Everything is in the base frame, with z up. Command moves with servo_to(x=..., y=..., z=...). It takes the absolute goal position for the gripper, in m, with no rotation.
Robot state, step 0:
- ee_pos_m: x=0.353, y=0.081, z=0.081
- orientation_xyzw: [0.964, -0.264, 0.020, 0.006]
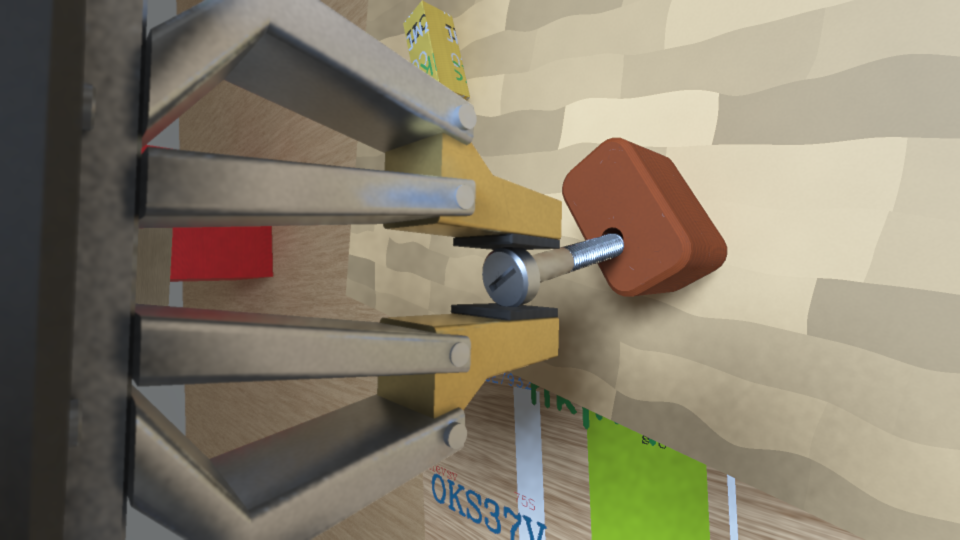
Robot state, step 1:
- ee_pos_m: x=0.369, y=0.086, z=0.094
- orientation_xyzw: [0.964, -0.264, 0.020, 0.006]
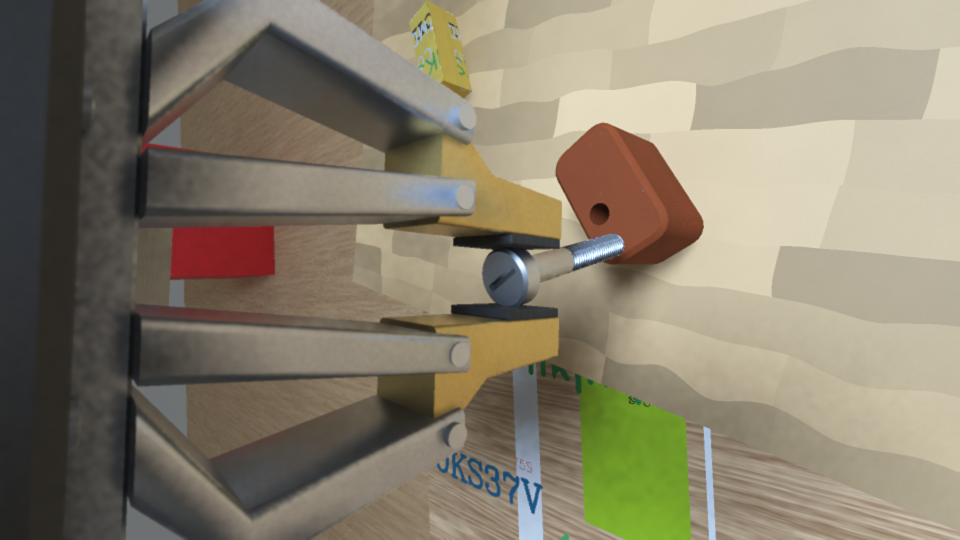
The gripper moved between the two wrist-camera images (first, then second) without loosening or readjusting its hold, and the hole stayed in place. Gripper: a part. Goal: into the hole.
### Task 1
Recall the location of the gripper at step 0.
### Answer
x=0.353, y=0.081, z=0.081
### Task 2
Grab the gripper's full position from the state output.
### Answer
x=0.369, y=0.086, z=0.094
